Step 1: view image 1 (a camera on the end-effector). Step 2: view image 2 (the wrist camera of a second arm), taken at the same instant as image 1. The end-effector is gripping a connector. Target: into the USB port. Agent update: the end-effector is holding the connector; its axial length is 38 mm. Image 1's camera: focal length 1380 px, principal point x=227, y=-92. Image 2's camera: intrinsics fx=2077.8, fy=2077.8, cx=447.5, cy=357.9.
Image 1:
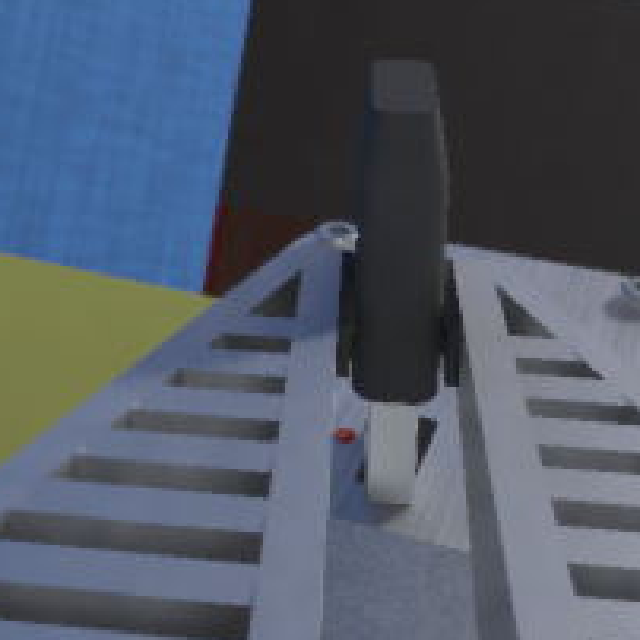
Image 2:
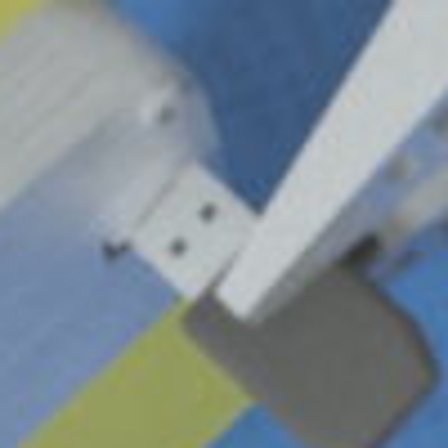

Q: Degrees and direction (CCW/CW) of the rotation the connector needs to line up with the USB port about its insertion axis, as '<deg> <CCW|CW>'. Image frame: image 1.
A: 15.5 CW

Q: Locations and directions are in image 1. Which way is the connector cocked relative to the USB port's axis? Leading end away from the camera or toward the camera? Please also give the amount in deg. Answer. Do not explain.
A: 0.0 degrees

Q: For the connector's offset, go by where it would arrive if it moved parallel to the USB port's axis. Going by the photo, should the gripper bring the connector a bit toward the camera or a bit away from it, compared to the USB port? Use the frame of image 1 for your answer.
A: A bit away from the camera, 2.8 mm.

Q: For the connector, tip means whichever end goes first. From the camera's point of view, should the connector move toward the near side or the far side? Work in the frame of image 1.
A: Toward the far side.
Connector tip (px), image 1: x=388, y=465
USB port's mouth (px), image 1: x=398, y=449
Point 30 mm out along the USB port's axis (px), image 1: x=411, y=161
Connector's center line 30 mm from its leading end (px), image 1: x=400, y=171
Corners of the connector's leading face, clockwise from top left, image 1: x=365, y=427, x=411, y=430, x=414, y=507, x=364, y=503
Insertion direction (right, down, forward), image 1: [-0.01, 0.98, 0.22]
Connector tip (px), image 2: x=166, y=203
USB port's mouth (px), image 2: x=146, y=219
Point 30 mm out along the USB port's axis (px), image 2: x=328, y=388
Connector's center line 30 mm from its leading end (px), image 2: x=348, y=371
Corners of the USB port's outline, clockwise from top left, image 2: x=101, y=246, x=183, y=172, x=190, y=192, x=110, y=265
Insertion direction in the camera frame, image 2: [-0.71, -0.64, 0.28]
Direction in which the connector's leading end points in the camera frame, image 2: [-0.71, -0.64, 0.28]
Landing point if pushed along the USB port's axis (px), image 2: x=165, y=202
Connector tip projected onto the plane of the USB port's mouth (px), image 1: x=388, y=466
